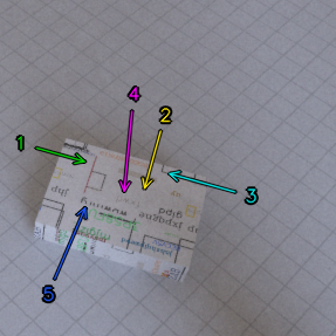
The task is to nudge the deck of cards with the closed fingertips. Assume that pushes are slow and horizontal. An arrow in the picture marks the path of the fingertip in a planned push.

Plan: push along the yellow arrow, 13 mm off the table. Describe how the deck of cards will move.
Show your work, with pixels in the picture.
The push goes from [160, 130] to [144, 188].
In the picture, it goes mostly down.
The center of mass is at [121, 207].
The push's line passes right of the center of mass.
Pushing down, right of the center of mass, turns it clockwise.
Answer: It slides, and turns clockwise by about 10° (seen from above).
